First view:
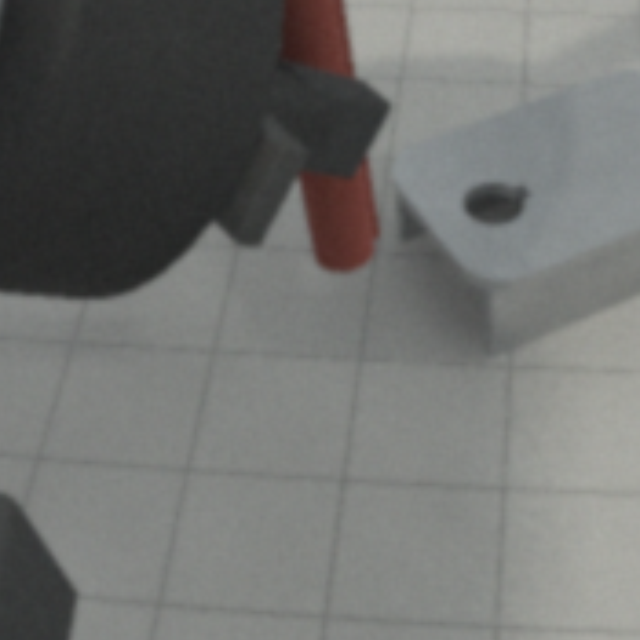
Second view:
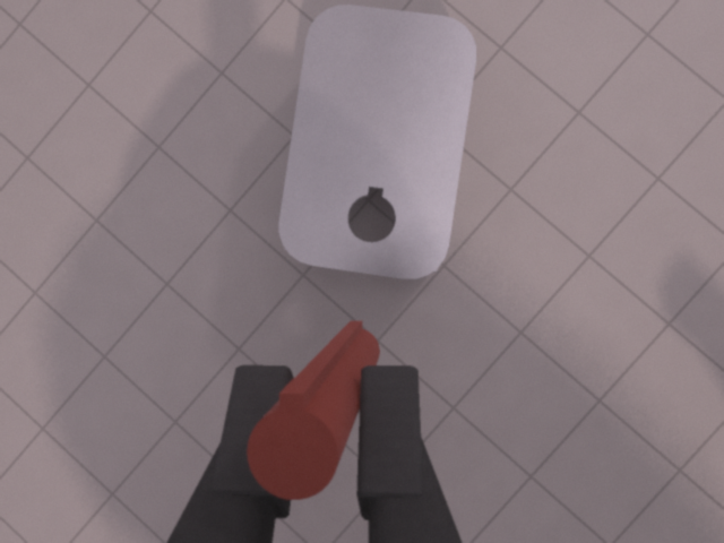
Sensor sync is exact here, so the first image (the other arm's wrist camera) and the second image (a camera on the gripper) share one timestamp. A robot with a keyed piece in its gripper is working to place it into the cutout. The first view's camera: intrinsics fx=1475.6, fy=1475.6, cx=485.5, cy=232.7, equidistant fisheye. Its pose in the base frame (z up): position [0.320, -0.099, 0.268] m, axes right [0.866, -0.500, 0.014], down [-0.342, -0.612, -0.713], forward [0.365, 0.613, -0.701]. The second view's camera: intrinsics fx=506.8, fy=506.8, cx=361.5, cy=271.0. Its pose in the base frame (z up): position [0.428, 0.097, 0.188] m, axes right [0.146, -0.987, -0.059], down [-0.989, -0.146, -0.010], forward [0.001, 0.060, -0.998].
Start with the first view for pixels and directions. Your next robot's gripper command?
Tilt the keyed piece's top 4.5° right, pivoting on its lower end. Roll it 8.8° clockwise, as seen from its top. Move the keyed piece 32.6 mm right and 18.5 mm away from the camera. Then push it straight in.
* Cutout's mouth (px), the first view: (493, 203)
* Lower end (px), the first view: (344, 251)
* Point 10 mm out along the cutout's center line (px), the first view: (494, 169)
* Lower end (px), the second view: (356, 351)
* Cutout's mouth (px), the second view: (371, 218)
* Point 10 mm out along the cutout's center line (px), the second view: (370, 214)
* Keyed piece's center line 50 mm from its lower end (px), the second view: (321, 407)
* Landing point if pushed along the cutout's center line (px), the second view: (357, 348)
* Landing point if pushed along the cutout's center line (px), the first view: (345, 266)
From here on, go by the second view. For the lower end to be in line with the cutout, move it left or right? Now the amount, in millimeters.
Right, 3.9 mm
